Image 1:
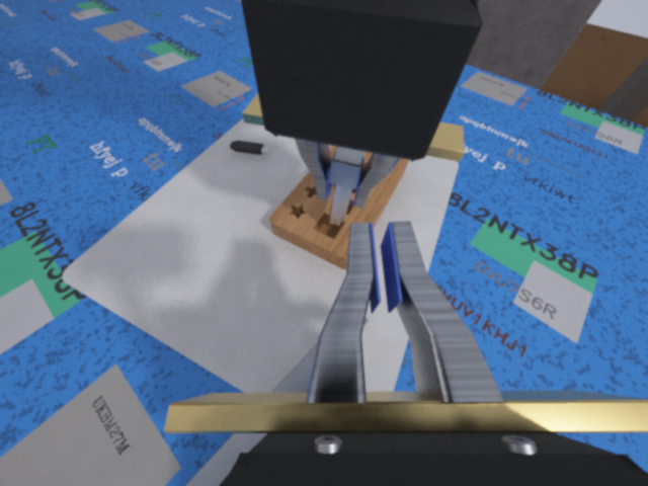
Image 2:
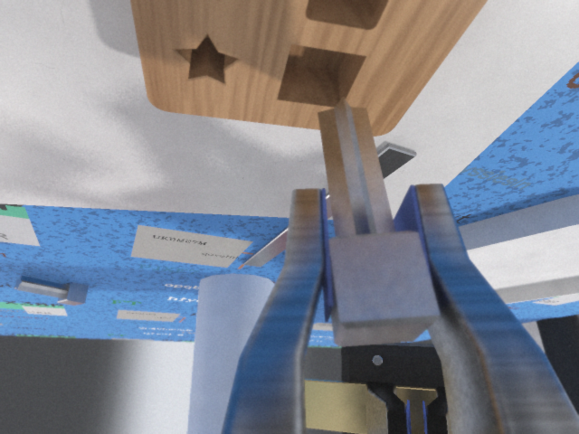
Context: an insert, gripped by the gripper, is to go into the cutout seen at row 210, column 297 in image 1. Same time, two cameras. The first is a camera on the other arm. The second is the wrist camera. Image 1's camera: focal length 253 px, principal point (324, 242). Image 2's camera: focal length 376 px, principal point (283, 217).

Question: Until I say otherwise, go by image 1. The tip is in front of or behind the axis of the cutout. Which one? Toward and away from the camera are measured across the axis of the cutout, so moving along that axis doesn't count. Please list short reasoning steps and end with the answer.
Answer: Image 1: tip at (336, 220), cutout at (297, 210)
Image 2: tip at (341, 115), cutout at (206, 63)
Let g be the gap along the axis, d the offset away from image 1's camera, and s the offset to the right in image 1
s ≈ 31.2 mm
In image 1 it looks -9.5 mm out along the axis: 0.65 g + 0.76 d - 0.08 s = -9.5
In image 2 it looks 6.7 mm out along the axis: 0.69 g - 0.6 d - 0.4 s = 6.7
Solving: g = 11.3 mm, d = -18.9 mm
Answer: In front
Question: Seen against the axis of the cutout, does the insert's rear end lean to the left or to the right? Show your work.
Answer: Tip at (336, 220)
50 mm back along its center line: (346, 166)
If it were straight, that would be at (341, 169)
The difference has a component of 5.9 px to the right
At about 1.62 px/mm, that's 5.9 / 1.62 = 3.6 mm
Its rear end leans asin(3.6 / 50) = 4° that way, so its tip points to the left
Answer: Right
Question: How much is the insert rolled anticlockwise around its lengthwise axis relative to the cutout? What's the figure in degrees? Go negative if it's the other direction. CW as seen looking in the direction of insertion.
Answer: +15
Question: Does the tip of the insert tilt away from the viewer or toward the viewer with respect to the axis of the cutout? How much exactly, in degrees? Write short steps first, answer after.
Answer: If it were straight, the insert would be seen about 38° from end-on
It's seen about 43° from end-on
Its rear end leans 43 - 38 = 5° away from the viewer, so its tip points toward the viewer
Answer: 5° toward
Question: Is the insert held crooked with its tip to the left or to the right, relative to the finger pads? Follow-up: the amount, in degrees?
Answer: 3° left
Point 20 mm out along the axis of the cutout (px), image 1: (296, 194)
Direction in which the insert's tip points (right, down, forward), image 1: [-0.10, 0.60, 0.79]
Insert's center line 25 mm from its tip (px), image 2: (355, 192)
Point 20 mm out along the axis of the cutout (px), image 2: (200, 124)
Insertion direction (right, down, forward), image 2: [-0.01, -0.91, 0.42]
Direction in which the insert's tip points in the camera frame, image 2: [-0.06, -0.86, 0.50]
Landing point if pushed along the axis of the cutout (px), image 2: (338, 83)
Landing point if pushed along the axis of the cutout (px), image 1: (335, 228)
